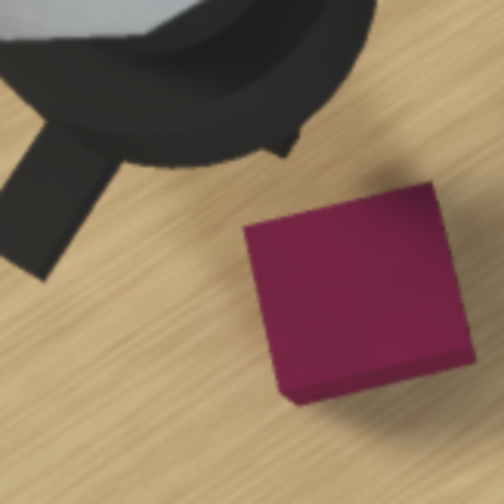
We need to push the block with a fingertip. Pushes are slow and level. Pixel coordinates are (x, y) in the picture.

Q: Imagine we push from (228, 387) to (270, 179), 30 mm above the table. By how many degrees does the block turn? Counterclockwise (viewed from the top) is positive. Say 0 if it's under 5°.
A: -17
